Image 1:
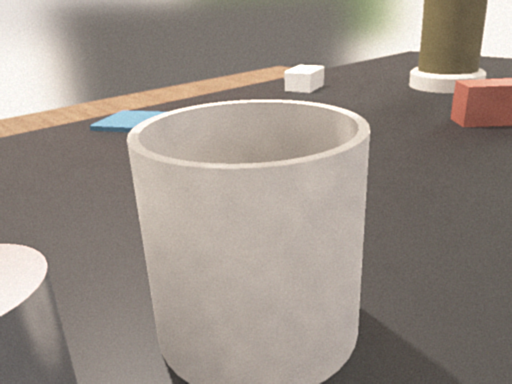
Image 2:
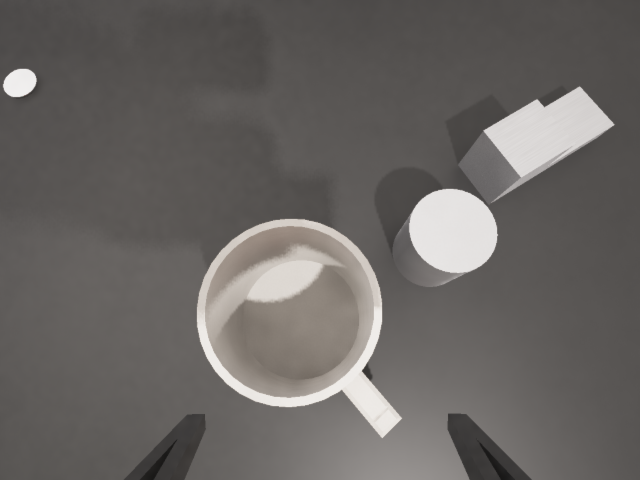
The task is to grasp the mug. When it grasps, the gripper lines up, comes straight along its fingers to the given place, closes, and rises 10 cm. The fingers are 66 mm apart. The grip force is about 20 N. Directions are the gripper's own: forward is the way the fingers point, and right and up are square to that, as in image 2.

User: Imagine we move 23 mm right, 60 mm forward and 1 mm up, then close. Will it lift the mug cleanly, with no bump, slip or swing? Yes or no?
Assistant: No

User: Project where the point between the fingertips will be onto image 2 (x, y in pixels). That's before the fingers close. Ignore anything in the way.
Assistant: [380, 329]
